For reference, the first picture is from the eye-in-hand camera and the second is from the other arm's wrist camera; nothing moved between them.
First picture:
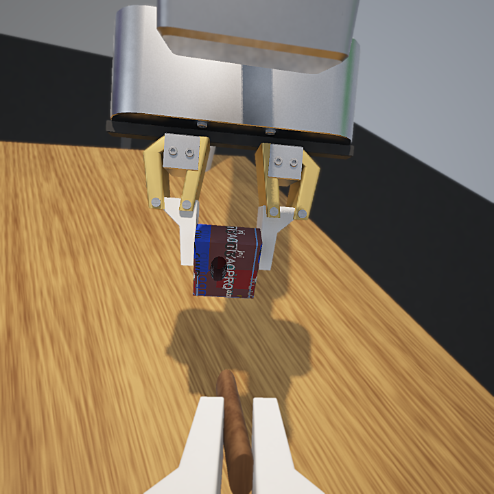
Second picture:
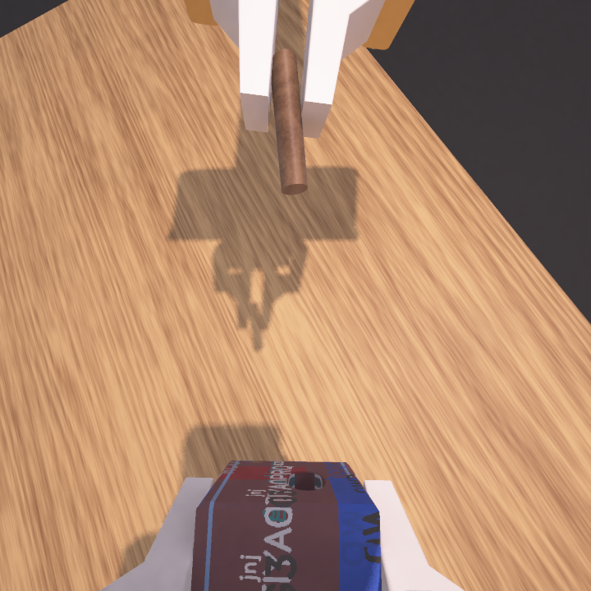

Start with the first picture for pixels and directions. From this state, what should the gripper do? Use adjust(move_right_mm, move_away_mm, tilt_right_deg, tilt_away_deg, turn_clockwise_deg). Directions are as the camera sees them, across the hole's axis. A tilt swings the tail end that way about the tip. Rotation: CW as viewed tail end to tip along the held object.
adjust(-4.1, 4.2, -7, 16, 3)
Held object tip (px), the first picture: (226, 387)
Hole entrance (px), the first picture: (218, 269)
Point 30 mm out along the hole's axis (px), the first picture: (217, 310)
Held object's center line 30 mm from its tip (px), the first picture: (241, 473)
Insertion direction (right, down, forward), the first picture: [-0.05, -0.55, 0.83]
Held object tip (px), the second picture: (294, 189)
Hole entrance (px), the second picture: (305, 479)
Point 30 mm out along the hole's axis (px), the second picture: (307, 349)
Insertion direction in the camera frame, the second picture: [-0.02, 0.98, -0.21]
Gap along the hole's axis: 70.6 mm
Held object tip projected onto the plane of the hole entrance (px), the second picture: (288, 484)
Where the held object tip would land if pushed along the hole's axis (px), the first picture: (226, 263)
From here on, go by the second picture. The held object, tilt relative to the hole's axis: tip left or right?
Right
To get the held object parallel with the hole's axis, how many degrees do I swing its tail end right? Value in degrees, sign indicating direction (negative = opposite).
6
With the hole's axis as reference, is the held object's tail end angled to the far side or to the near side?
Near side
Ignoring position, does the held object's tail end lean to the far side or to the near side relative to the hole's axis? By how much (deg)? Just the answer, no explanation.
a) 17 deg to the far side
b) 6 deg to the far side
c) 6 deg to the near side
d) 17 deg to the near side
d
